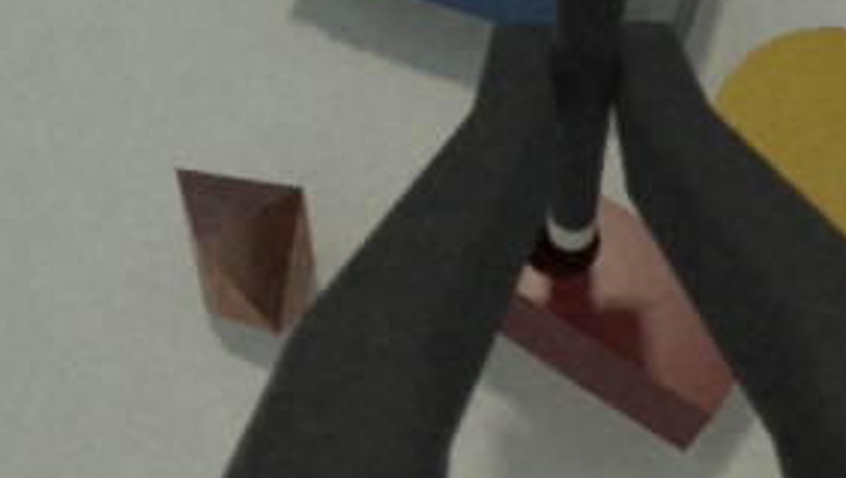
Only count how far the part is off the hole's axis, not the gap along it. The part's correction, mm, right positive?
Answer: -2 mm
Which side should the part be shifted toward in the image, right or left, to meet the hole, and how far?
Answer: Left, 2 mm
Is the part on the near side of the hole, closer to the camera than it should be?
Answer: No
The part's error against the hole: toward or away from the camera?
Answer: Away
